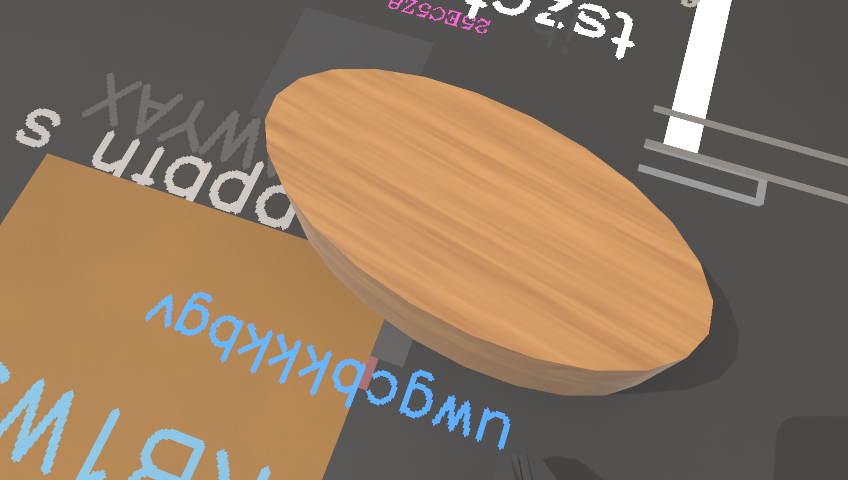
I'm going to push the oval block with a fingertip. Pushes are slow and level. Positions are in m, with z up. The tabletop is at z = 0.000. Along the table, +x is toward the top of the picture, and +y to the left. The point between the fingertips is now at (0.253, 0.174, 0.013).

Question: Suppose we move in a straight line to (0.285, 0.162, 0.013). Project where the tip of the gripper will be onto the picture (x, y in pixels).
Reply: (565, 319)

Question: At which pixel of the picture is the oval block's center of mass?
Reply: (470, 233)

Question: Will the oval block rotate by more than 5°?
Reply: Yes
